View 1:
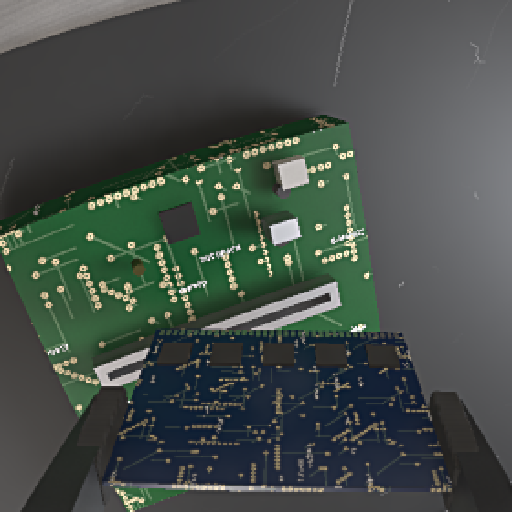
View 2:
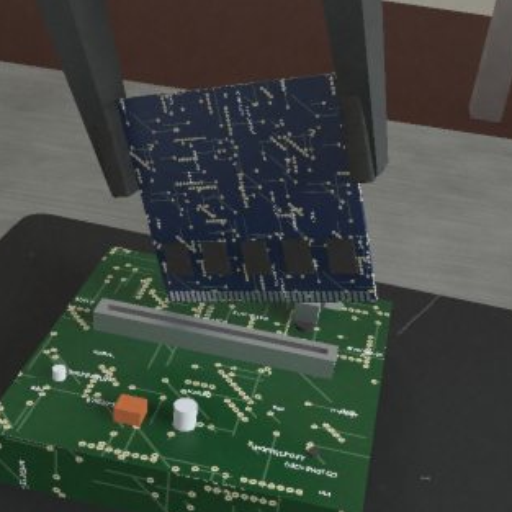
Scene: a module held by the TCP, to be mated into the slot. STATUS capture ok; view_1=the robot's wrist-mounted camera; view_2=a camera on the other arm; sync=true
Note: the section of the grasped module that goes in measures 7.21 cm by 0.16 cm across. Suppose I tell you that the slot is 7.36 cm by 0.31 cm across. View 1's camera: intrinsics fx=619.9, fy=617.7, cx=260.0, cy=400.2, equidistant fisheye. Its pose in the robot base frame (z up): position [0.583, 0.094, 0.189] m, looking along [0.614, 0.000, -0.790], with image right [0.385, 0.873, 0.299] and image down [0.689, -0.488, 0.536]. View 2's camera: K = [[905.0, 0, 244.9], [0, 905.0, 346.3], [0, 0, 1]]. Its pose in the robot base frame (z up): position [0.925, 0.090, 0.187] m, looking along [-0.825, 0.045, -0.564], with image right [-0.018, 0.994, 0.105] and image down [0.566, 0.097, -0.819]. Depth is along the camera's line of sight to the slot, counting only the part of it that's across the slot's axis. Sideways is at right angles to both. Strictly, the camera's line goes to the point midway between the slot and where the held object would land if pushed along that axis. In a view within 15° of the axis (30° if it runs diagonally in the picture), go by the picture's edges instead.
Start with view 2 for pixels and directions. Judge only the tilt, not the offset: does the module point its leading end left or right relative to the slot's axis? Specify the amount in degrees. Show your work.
Leading end at (267, 301)
50 mm back along its center line: (235, 146)
If it were straight, that would be at (288, 152)
The difference has a component of 53.7 px left
At about 3.49 px/mm, that's 53.7 / 3.49 = 15.4 mm
Its tail end leans asin(15.4 / 50) = 18° that way, so its leading end points right
Final answer: right, 18°
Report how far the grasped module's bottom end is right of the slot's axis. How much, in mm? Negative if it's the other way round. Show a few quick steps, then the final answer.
Leading end at (267, 301), slot at (215, 328)
Gap along the axis ≈ 12.8 mm
Pushed straight in, it lands at (262, 335)
Its miss has a component of 47.6 px right
Scale that way ≈ 3.1 px/mm
Offset = 47.6 / 3.1 = 15.4 mm
Final answer: 15.4
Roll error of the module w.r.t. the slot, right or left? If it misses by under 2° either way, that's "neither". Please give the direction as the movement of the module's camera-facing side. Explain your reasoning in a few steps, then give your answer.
Across its leading end, its midline runs from (173, 301) to (372, 302)
Matched to the slot, that would run from (164, 311) to (377, 291)
So it's rolled about 13° left
Final answer: left
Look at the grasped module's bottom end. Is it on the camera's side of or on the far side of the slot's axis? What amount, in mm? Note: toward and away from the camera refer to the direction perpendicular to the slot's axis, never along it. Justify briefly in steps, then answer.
View 2: leading end at (267, 301), slot at (215, 328)
View 1: leading end at (279, 332), slot at (221, 335)
Let g be the gap along the axis, d the offset away from view 2's camera, and s the offset to the right in view 2
s ≈ 15.3 mm
In view 2 it looks 10.2 mm out along the axis: 0.83 g + 0.55 d - 0.02 s = 10.2
In view 1 it looks 7.3 mm out along the axis: 0.51 g - 0.86 d + 0.03 s = 7.3
Solving: g = 12.9 mm, d = -0.3 mm
Final answer: camera's side, 0.3 mm
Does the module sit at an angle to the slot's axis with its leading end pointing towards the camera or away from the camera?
towards
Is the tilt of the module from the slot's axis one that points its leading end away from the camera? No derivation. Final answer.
no
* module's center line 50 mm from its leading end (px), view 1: (277, 436)
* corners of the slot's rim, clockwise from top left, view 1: (106, 372), (329, 292), (331, 300), (110, 380)
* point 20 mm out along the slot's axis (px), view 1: (238, 367)
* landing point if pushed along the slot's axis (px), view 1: (265, 313)
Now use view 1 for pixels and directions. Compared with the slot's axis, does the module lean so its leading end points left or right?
right
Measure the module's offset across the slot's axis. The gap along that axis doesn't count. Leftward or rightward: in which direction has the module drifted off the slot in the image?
Rightward
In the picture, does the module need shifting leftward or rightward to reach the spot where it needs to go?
It needs shifting leftward.
